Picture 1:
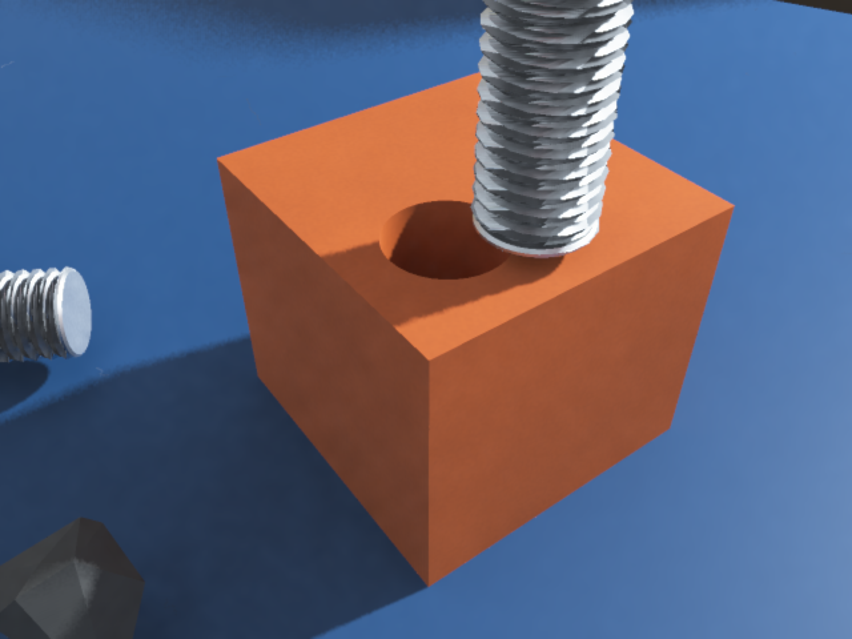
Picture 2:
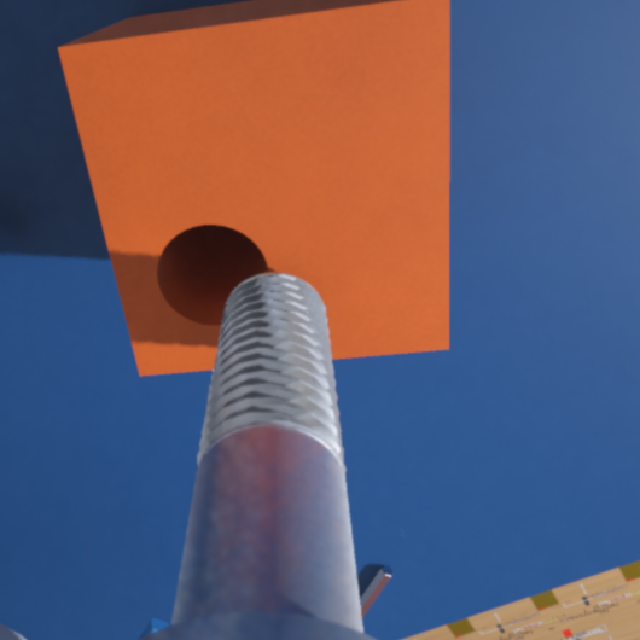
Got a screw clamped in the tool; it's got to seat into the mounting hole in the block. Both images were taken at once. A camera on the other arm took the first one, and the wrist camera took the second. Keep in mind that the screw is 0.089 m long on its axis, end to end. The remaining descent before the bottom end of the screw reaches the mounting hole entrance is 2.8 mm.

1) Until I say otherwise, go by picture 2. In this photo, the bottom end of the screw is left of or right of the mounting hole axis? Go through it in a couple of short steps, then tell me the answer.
Tip at (274, 315), mounting hole at (213, 277)
Gap along the axis ≈ 2.8 mm
Pushed straight in, it lands at (274, 308)
Its miss has a component of 64.8 px right
Scale that way ≈ 5.21 px/mm
Offset = 64.8 / 5.21 = 12.4 mm
Answer: right
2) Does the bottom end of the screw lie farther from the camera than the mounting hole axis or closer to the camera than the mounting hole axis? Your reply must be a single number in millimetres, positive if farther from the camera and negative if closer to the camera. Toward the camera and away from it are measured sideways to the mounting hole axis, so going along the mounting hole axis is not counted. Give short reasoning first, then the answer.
Picture 2: tip at (274, 315), mounting hole at (213, 277)
Picture 1: tip at (534, 223), mounting hole at (446, 237)
Let g be the gap along the axis, d the offset away from picture 2's camera, and s the offset to the right in picture 2
s ≈ 12.5 mm
In picture 2 it looks 4.7 mm out along the axis: 0.45 g + 0.89 d - 0.1 s = 4.7
In picture 1 it looks 2.5 mm out along the axis: 0.81 g - 0.53 d + 0.24 s = 2.5
Solving: g = 2.8 mm, d = 5.3 mm
Answer: 5.3
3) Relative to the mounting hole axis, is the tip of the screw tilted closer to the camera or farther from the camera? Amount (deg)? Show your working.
If it were straight, the screw would be seen about 29° from end-on
It's seen about 29° from end-on
Its back end leans 29 - 29 = 0°
Answer: 0 degrees
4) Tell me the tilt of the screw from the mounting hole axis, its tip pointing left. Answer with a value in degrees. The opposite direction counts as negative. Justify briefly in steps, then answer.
Tip at (274, 315)
50 mm back along its center line: (269, 516)
If it were straight, that would be at (269, 516)
The difference has a component of 0.0 px left
At about 8.15 px/mm, that's 0.0 / 8.15 = 0.0 mm
Its back end leans asin(0.0 / 50) = 0° that way
Answer: 0
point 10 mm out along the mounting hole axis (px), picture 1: (447, 183)
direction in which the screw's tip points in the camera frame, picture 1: [0.00, 0.75, 0.66]
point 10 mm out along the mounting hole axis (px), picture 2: (207, 301)
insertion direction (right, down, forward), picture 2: [0.04, -0.45, 0.89]
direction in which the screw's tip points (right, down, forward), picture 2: [0.04, -0.45, 0.89]
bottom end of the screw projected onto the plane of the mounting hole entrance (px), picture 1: (532, 238)
